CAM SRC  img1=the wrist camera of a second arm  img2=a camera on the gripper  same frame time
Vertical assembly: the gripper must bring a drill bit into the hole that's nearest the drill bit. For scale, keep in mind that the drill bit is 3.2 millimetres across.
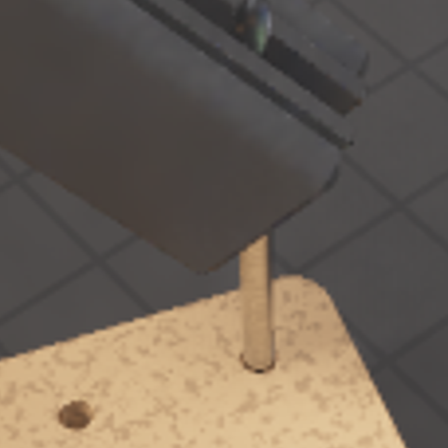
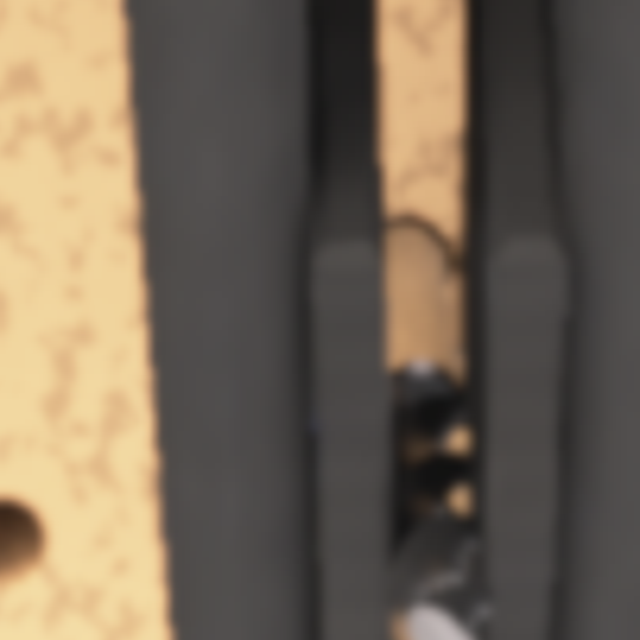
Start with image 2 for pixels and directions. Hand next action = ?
It's lined up and straight, so push it straight in.

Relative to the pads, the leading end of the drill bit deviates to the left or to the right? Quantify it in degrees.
0°
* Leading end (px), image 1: (258, 358)
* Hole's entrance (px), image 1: (259, 357)
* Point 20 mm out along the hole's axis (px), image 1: (256, 232)
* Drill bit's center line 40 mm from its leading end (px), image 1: (252, 82)
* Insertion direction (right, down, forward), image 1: [0.00, 0.52, 0.85]
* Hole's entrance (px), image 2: (409, 264)
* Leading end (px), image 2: (404, 264)
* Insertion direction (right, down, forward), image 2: [-0.01, -0.43, 0.90]
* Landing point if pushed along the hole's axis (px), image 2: (404, 263)
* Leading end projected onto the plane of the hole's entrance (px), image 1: (258, 359)
